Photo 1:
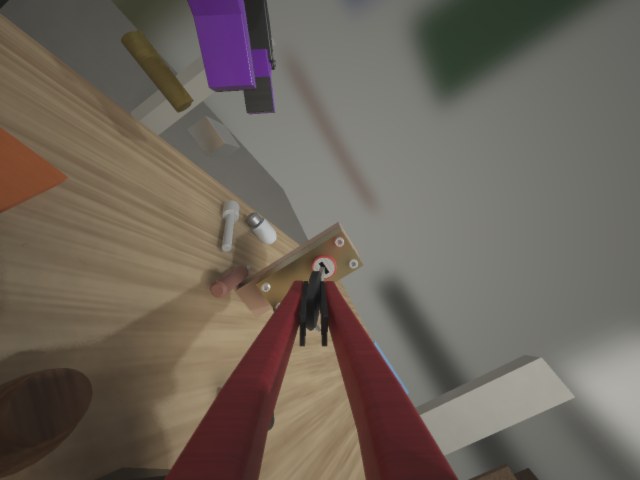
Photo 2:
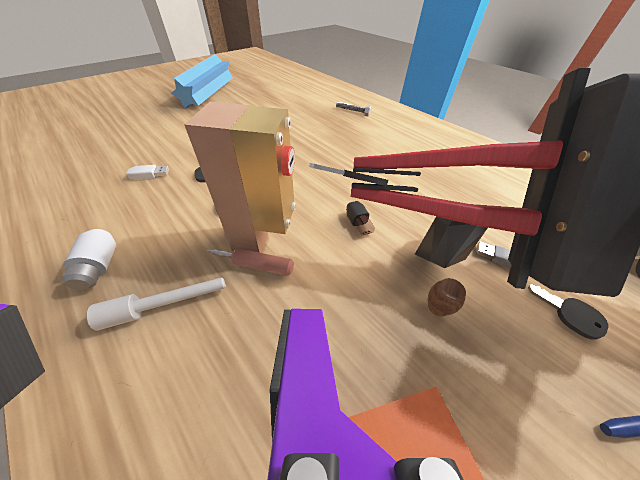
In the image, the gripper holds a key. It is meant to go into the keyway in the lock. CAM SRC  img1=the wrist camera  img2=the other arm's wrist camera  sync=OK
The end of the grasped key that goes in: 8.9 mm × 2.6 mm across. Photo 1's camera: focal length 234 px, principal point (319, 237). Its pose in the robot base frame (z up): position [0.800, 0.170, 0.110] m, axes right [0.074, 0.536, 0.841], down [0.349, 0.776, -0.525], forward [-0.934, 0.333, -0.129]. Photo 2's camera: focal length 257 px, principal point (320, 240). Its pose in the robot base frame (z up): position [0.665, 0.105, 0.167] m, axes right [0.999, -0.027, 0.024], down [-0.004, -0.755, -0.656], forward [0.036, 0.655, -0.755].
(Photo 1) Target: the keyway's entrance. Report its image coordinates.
(324, 267)
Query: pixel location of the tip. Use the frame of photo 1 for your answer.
(322, 271)
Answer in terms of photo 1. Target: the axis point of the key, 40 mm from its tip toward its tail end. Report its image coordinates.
(312, 304)
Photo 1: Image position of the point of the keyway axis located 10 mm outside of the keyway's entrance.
(323, 272)
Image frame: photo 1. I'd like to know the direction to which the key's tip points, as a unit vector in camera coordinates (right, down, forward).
[0.14, -0.26, 0.96]
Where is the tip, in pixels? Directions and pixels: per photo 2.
(309, 164)
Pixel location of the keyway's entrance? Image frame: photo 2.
(291, 161)
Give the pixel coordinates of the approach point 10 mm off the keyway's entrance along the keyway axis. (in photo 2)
(307, 163)
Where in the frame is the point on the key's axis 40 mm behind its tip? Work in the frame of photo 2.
(374, 179)
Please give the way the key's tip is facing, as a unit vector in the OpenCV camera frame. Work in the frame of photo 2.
[-0.98, -0.22, -0.01]
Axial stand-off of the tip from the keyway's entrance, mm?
11.4 mm
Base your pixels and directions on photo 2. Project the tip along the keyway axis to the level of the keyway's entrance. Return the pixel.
(290, 162)
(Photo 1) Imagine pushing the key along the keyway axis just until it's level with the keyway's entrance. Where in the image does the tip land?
(322, 266)
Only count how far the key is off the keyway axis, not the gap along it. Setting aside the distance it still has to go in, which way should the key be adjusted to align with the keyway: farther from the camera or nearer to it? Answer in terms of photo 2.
Farther
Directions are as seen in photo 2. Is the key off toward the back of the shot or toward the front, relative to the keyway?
Toward the front
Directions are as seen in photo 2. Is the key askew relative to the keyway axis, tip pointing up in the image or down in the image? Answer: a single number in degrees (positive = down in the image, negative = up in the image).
-6
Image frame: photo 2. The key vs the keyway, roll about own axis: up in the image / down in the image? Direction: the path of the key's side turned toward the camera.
Up
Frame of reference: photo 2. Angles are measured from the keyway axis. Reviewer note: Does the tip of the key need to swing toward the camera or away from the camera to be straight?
The tip needs to swing 4° away from the camera.
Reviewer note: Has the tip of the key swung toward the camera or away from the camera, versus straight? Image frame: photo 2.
The tip has swung 4° toward the camera.
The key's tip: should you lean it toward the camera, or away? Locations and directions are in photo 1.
away
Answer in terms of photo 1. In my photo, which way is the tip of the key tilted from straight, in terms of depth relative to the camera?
Toward the camera
